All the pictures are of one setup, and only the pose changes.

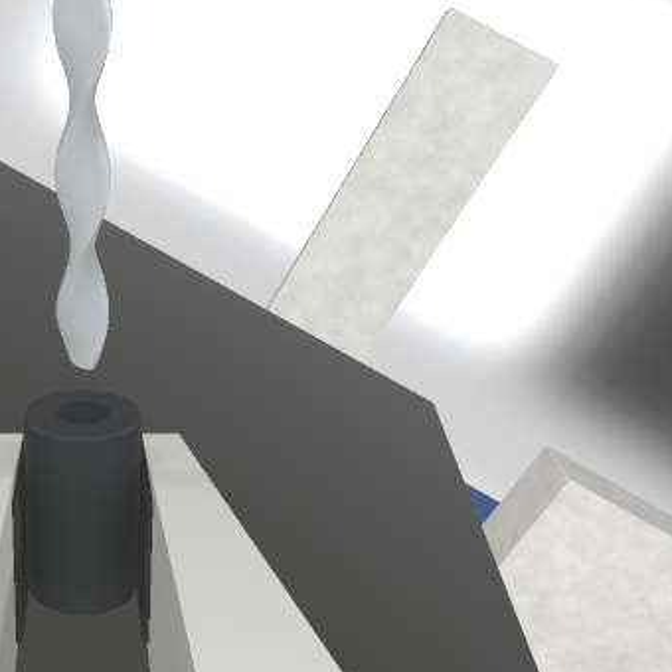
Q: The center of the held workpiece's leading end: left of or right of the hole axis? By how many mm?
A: 0.0 mm

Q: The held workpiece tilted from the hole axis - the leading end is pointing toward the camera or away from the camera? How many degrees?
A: 0 degrees

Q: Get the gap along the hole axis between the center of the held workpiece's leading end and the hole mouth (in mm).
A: 6.4

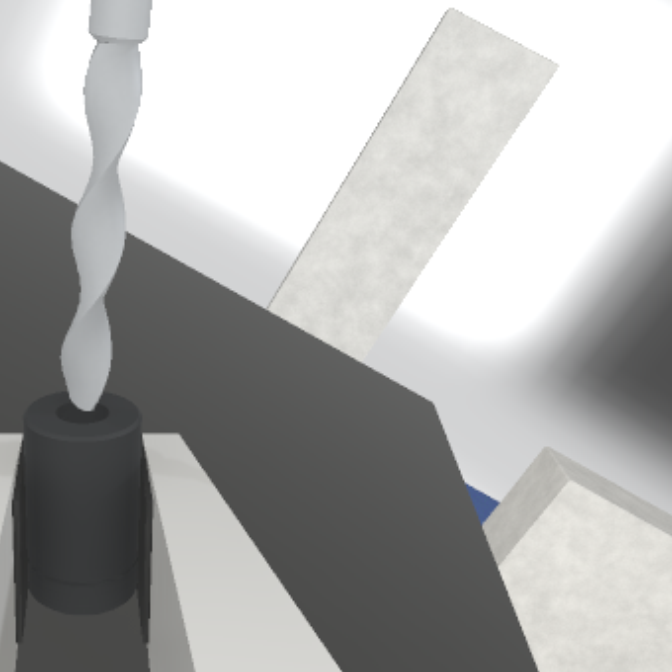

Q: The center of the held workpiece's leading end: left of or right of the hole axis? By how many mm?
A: 0.1 mm left

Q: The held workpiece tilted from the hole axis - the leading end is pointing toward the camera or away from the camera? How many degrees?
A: 4 degrees away

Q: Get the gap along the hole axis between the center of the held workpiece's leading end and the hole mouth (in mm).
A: 0.4
